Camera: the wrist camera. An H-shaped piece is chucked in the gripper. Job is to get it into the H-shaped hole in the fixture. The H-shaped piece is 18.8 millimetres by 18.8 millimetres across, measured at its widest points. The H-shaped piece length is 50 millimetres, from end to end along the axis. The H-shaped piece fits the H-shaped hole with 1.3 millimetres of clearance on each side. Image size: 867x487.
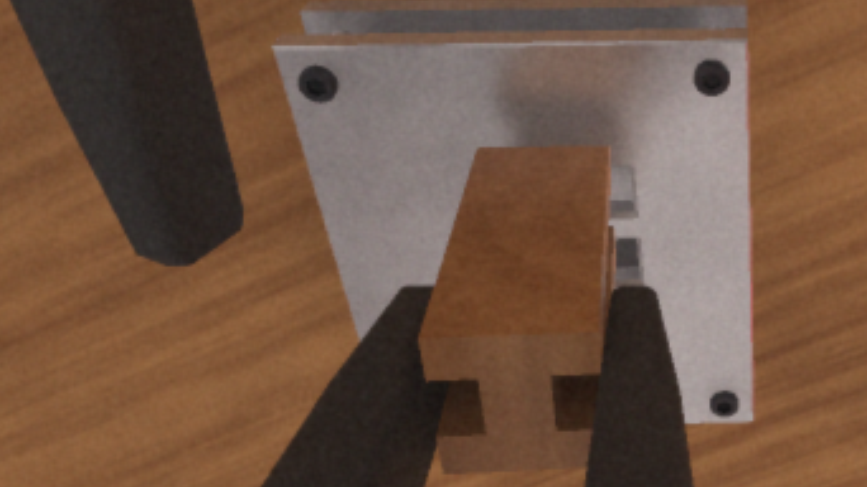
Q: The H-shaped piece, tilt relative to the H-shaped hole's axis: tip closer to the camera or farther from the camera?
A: farther
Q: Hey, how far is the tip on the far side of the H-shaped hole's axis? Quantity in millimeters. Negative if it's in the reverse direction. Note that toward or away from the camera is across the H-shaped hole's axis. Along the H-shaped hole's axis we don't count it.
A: -9.5
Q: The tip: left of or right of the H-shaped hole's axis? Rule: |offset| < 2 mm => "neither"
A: left
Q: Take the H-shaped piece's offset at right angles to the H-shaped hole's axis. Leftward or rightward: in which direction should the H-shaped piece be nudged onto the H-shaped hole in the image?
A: Rightward
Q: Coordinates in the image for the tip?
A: (549, 204)
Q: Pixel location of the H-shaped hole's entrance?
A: (568, 229)
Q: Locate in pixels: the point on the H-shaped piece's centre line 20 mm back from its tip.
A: (538, 272)
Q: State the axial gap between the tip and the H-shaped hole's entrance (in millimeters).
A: 9.2
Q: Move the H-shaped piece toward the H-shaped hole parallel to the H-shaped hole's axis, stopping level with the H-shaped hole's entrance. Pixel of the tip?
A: (556, 174)
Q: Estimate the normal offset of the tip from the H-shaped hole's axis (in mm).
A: 10.2
